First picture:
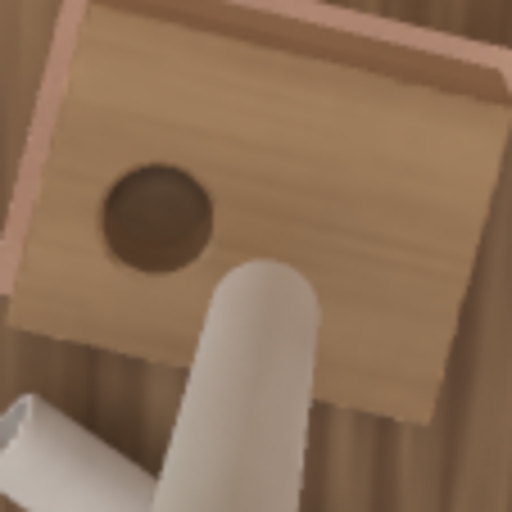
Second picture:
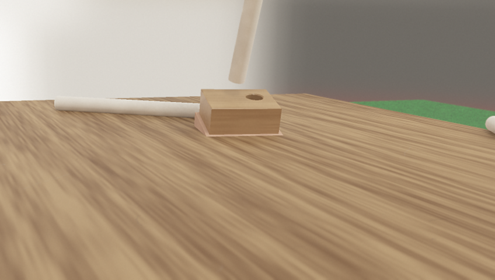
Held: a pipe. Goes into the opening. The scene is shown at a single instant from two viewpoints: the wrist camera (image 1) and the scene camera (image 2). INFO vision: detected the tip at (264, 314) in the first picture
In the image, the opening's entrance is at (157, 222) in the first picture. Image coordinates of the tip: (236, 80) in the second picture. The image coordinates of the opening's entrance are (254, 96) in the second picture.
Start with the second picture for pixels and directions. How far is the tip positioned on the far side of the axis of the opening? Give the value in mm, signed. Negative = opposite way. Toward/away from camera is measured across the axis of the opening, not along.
0.3

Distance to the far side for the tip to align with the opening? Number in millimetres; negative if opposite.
-0.3
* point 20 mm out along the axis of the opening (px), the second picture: (257, 65)
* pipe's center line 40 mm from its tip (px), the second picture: (250, 16)
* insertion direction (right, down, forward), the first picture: [-0.04, -0.15, 0.99]
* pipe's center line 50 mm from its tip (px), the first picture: (238, 447)
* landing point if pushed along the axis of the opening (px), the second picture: (235, 94)

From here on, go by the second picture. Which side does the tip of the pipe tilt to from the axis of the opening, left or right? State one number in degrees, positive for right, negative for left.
-6

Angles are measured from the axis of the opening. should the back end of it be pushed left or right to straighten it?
left
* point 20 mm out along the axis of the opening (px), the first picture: (154, 285)
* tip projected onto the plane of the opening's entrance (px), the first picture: (262, 284)
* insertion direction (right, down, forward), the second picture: [-0.10, 0.91, 0.41]
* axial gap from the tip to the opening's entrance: 9.2 mm

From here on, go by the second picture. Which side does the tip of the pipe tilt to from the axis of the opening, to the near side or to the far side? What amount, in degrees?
far side, 4°

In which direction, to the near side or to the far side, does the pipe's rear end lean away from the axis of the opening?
near side
